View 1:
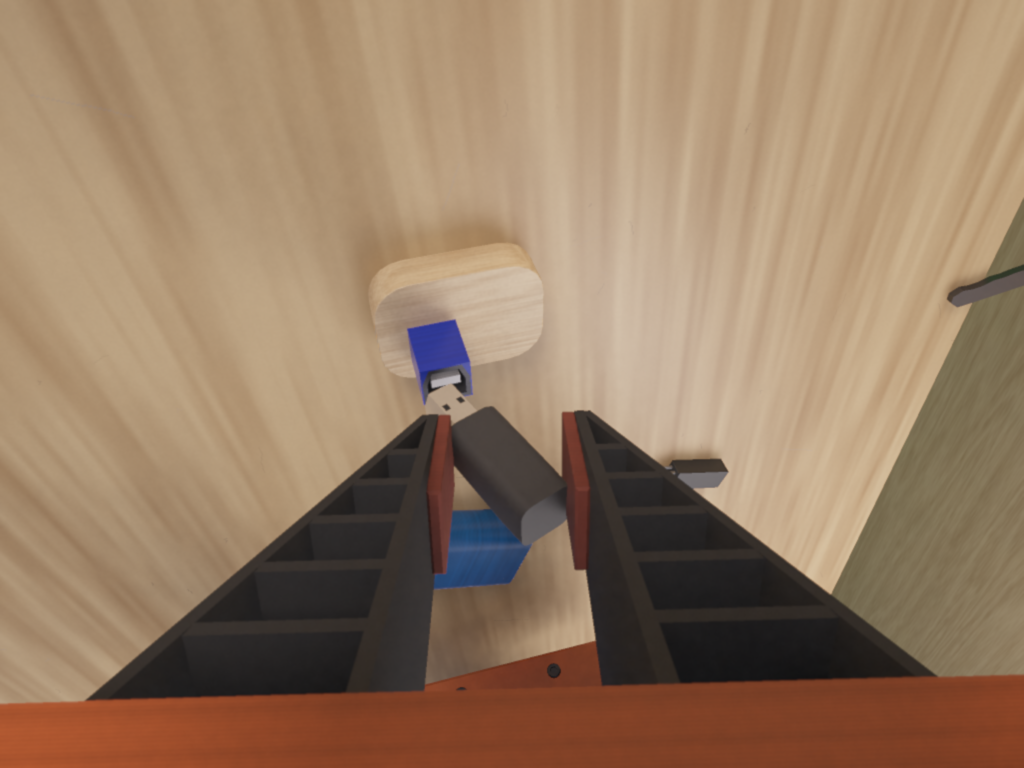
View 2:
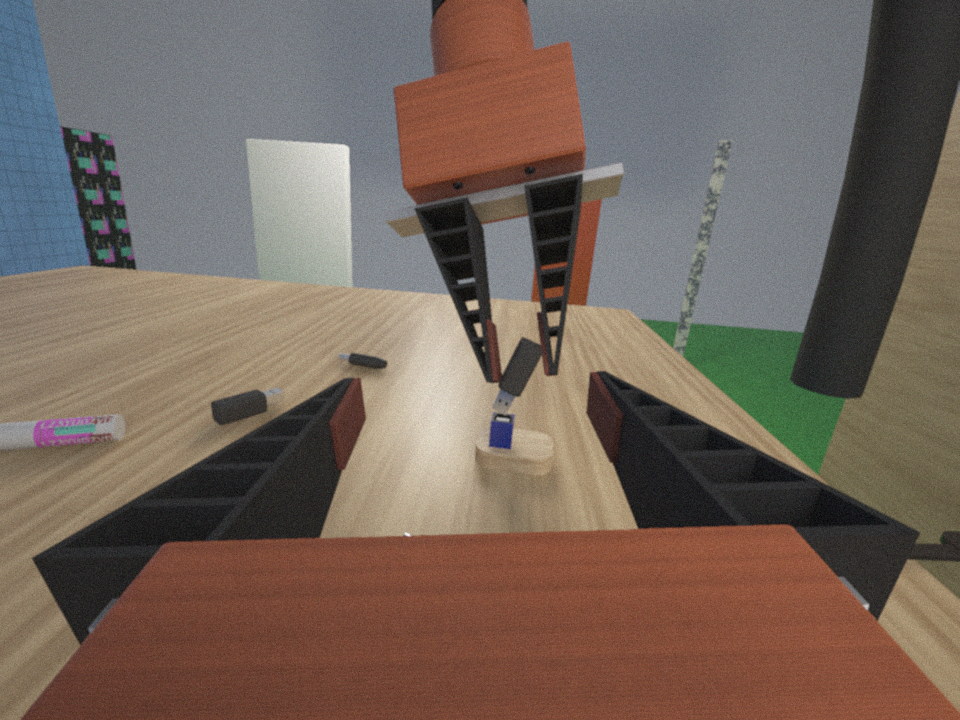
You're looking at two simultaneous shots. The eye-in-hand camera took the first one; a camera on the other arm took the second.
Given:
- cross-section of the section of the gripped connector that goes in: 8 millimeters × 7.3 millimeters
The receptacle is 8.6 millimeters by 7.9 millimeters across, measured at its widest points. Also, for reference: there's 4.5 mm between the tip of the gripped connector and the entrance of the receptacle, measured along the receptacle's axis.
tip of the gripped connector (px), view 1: (440,399)
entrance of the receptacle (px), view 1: (446,383)
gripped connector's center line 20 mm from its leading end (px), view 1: (493,457)
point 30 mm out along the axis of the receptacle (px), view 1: (480,490)
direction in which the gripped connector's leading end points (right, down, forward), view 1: [-0.59, -0.57, 0.57]
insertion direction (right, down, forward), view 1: [-0.27, -0.70, 0.66]
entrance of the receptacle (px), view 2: (503,417)
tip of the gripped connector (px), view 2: (499,408)
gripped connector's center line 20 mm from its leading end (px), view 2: (516,375)
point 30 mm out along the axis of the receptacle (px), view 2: (508,361)
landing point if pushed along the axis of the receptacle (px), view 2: (498,416)
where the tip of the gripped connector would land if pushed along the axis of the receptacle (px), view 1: (436,385)

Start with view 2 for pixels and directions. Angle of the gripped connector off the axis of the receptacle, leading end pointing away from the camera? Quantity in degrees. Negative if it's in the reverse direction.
0

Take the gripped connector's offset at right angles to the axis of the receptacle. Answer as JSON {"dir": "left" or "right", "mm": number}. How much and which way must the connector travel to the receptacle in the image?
{"dir": "right", "mm": 2.3}

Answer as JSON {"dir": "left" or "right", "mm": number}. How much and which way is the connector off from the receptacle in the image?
{"dir": "left", "mm": 2.3}

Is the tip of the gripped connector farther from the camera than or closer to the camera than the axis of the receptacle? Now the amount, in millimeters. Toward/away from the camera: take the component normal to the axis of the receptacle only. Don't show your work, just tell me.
0.4 mm farther
